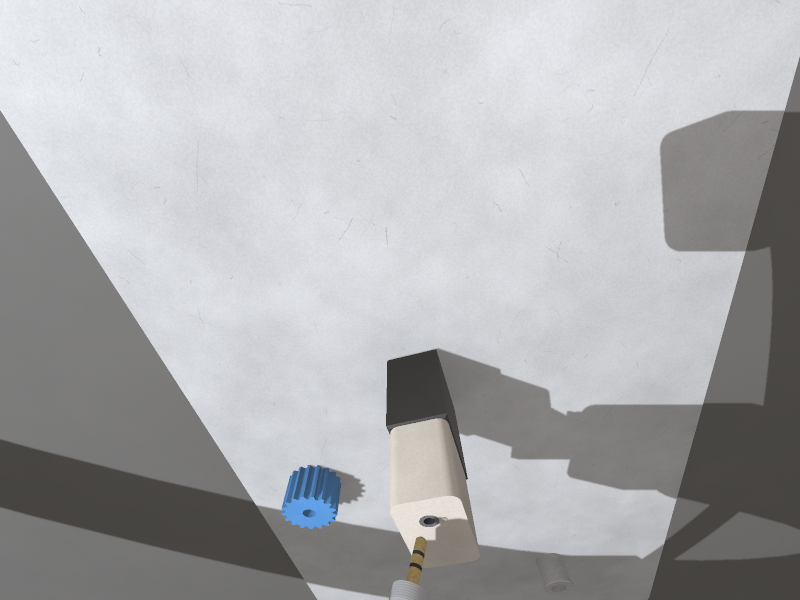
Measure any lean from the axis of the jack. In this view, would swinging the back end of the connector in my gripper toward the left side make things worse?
Yes
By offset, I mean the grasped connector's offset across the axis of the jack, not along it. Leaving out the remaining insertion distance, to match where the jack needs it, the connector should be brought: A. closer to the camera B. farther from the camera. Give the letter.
B
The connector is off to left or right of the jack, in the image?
Left
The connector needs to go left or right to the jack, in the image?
Right
